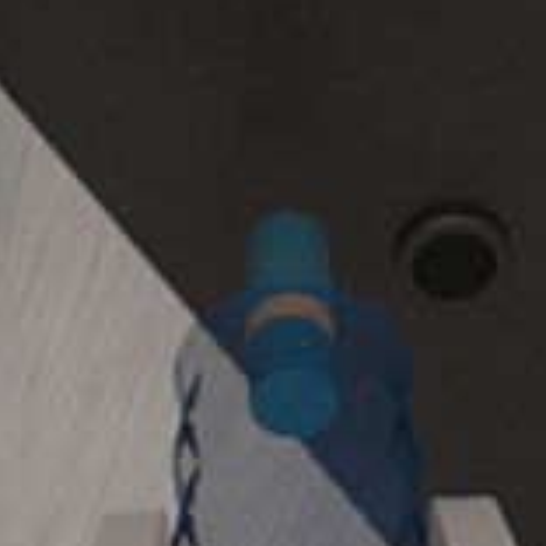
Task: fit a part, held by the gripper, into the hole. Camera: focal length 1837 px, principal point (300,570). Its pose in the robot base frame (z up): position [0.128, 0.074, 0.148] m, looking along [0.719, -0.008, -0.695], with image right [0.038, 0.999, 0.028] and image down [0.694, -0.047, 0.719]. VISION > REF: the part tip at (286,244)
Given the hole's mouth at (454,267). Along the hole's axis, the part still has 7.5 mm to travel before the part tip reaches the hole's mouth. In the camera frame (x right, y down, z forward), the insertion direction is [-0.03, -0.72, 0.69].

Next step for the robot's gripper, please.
Move the part 13.5 mm right and 9.5 mm away from the camera. Then slide it straight in.
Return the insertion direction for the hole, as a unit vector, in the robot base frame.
[0.00, 0.00, -1.00]
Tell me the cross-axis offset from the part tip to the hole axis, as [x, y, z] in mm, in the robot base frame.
[8.6, 14.1, 0.0]
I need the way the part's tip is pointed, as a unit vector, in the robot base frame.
[0.00, 0.00, -1.00]
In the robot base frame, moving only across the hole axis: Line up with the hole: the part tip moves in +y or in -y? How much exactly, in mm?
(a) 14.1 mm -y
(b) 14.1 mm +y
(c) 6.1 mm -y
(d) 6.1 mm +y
b
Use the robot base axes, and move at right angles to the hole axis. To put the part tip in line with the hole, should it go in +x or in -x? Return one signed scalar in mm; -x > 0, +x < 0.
-8.6
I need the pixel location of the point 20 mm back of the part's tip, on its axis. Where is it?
(293,409)
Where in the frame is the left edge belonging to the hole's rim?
(411,271)
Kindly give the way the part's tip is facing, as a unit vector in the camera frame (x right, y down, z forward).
[-0.03, -0.72, 0.70]
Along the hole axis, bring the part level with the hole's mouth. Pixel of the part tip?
(284,190)
